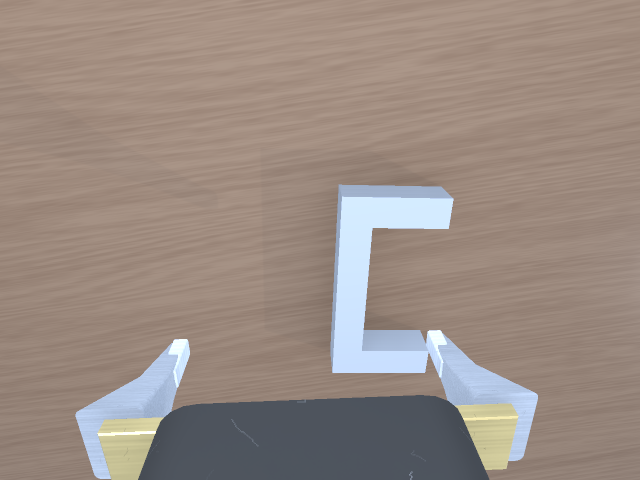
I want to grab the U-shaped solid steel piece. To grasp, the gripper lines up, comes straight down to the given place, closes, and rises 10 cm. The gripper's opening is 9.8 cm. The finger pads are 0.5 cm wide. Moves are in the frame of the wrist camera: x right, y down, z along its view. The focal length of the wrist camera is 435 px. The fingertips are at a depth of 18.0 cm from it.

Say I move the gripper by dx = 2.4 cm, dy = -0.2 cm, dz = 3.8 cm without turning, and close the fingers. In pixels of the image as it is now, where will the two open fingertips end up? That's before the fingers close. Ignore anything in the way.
(260, 322) and (455, 316)

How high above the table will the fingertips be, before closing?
1.2 cm

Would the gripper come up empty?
No.

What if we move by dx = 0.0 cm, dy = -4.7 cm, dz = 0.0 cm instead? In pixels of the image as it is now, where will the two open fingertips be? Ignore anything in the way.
(189, 232) and (426, 225)

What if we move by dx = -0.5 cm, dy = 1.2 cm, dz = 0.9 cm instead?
(183, 368) and (409, 360)

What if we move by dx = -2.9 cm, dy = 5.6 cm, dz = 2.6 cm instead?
(144, 451) and (352, 442)

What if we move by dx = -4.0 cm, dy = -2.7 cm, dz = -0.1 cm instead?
(90, 281) and (330, 274)

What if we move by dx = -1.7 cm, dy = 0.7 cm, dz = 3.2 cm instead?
(173, 344) and (374, 337)

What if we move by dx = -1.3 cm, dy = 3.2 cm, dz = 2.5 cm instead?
(176, 401) and (385, 393)

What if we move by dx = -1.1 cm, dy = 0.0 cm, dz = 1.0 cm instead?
(171, 340) and (396, 332)
